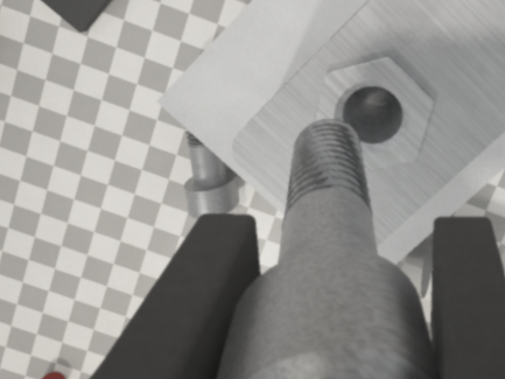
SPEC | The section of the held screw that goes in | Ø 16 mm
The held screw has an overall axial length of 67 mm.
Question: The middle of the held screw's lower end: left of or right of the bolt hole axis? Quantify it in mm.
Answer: 8.4 mm left
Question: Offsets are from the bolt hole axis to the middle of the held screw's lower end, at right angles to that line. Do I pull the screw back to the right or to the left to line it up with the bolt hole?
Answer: right
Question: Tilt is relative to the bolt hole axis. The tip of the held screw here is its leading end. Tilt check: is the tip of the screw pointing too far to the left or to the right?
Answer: left
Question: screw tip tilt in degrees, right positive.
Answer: -10
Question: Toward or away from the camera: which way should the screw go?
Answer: Toward the camera
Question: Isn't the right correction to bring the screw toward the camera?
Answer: Yes
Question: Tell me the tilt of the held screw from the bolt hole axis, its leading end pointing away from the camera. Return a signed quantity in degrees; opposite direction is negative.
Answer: 0
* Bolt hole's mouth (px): (372, 117)
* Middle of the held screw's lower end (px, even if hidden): (327, 148)
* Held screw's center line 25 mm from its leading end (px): (328, 211)
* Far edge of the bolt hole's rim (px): (363, 145)
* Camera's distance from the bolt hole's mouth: 12.8 cm
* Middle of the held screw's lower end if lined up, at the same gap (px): (366, 143)
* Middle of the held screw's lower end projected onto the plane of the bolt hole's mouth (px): (338, 121)
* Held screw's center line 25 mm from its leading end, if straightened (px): (304, 204)
